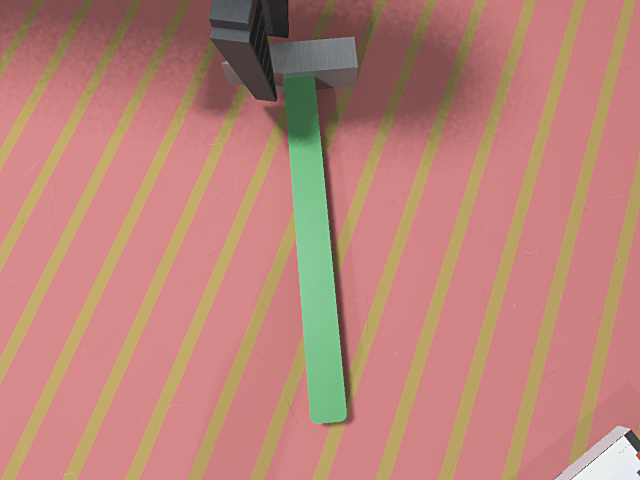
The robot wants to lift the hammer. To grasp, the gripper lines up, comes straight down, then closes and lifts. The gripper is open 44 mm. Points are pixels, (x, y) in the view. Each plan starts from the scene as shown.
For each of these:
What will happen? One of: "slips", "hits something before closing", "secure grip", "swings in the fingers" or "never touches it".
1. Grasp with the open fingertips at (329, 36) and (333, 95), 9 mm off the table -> secure grip
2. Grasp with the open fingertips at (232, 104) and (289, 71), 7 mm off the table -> hits something before closing
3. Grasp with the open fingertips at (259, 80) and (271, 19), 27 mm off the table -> never touches it
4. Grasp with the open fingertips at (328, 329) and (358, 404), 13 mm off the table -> hits something before closing
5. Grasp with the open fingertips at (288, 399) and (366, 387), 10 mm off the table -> swings in the fingers
